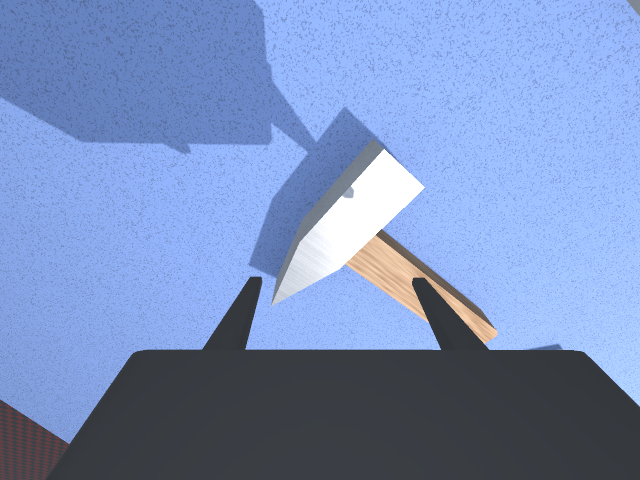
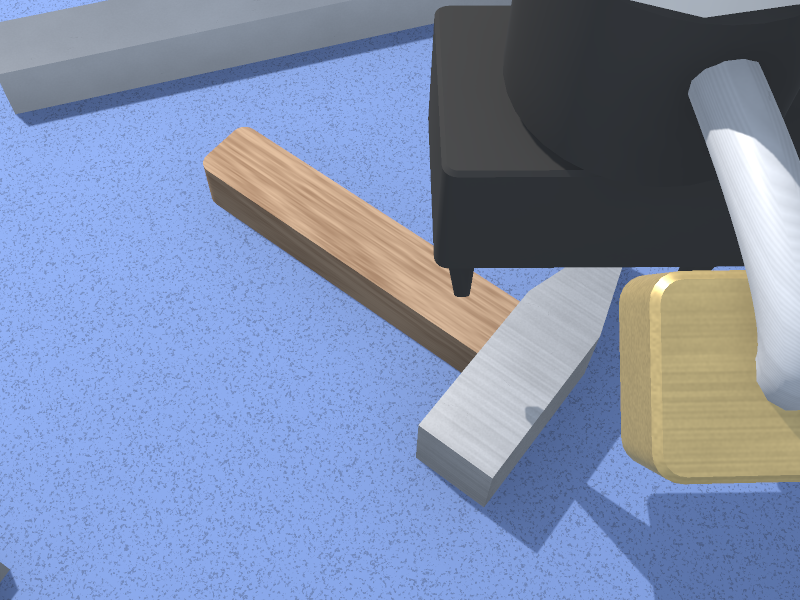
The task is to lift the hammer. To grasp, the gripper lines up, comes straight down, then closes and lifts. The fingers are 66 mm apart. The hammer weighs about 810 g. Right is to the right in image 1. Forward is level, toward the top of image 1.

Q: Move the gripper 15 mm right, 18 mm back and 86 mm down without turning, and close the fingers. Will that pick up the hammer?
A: No.

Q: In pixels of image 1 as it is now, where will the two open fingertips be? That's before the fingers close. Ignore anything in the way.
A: (305, 227) and (392, 228)

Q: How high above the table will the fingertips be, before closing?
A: -9 mm

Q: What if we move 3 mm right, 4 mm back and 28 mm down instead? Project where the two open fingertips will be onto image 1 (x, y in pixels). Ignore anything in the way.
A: (277, 253) and (400, 254)

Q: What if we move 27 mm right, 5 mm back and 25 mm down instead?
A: (323, 258) and (446, 259)
